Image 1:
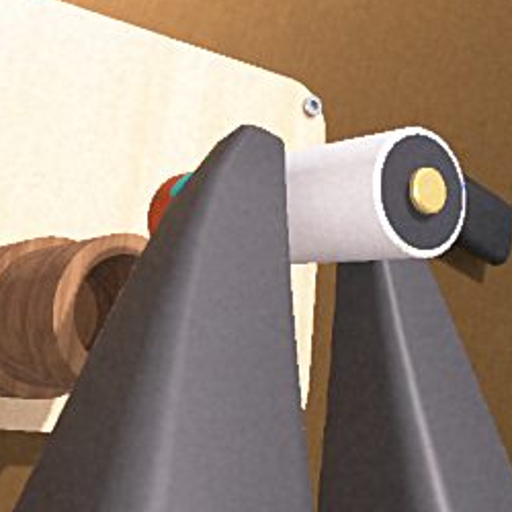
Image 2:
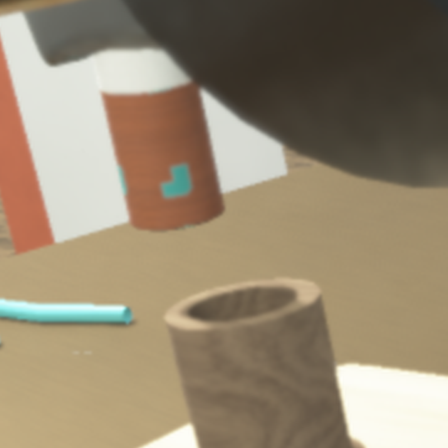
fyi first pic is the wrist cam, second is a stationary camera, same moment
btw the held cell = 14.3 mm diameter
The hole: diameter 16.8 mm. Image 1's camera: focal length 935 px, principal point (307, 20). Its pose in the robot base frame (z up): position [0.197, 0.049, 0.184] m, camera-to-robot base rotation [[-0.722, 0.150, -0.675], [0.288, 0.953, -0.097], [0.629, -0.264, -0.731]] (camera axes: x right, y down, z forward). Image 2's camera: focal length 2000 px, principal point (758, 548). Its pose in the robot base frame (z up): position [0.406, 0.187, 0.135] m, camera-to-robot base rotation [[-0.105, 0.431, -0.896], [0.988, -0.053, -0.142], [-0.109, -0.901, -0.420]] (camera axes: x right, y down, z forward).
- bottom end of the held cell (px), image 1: (187, 220)
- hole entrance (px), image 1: (124, 309)
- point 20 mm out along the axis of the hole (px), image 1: (194, 304)
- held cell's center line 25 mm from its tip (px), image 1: (287, 208)
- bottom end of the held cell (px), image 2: (178, 217)
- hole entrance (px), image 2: (242, 303)
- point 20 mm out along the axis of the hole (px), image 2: (213, 173)
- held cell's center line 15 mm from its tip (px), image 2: (157, 121)
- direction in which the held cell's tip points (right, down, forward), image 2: [0.08, 0.89, 0.45]
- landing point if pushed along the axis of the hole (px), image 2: (195, 292)
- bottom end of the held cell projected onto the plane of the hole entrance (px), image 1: (148, 228)

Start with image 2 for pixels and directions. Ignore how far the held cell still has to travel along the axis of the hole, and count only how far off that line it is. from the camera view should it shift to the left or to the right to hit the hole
to the right

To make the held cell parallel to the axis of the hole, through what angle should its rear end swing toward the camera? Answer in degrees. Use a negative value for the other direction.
-2

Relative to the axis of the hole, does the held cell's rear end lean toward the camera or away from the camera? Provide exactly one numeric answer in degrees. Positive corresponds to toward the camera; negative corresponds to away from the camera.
+2

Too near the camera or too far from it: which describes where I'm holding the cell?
Too far from it.

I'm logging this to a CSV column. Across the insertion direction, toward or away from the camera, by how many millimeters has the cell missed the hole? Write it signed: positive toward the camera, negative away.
-11.2

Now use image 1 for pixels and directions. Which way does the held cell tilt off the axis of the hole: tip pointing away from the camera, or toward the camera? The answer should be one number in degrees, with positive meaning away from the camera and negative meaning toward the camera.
+1
